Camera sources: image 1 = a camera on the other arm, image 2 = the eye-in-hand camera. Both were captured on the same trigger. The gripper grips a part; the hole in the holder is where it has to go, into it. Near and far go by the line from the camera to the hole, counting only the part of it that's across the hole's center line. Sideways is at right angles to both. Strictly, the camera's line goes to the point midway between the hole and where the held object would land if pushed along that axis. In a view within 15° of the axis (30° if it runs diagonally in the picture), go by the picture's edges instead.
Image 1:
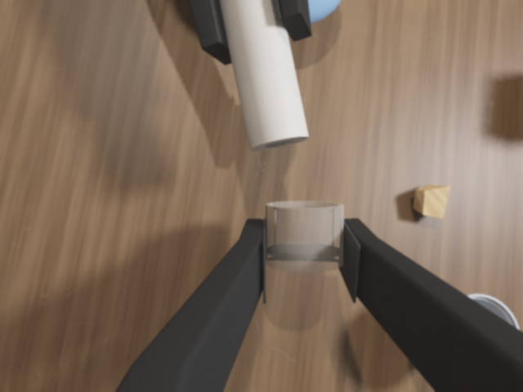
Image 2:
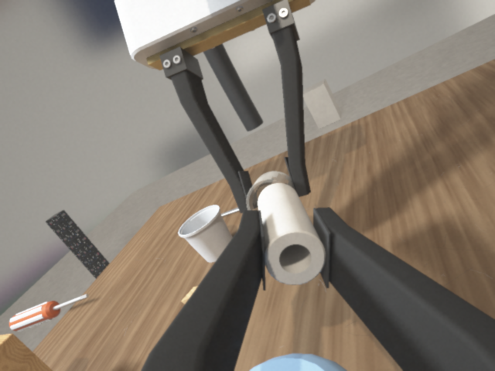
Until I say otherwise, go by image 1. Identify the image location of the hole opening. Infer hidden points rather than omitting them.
(303, 204)
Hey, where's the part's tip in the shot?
(279, 144)
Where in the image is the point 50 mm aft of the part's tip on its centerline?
(253, 21)
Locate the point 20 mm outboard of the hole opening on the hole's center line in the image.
(304, 156)
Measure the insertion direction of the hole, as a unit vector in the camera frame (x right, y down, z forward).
[0.00, 1.00, 0.08]
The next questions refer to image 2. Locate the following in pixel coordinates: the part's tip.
(278, 203)
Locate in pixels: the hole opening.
(270, 203)
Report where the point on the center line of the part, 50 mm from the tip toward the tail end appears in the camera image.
(289, 239)
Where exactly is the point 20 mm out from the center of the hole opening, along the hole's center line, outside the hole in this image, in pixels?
(265, 213)
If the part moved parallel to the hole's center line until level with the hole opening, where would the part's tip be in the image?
(283, 191)
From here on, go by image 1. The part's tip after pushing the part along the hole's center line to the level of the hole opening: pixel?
(279, 205)
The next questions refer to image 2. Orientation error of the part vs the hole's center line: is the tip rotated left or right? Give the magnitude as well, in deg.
left, 12°
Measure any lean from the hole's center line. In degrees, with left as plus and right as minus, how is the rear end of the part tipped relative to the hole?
-12°
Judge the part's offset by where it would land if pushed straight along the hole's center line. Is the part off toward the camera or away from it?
toward
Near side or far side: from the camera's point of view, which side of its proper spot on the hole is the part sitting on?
Near side
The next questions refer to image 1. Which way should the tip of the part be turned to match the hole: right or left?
Left
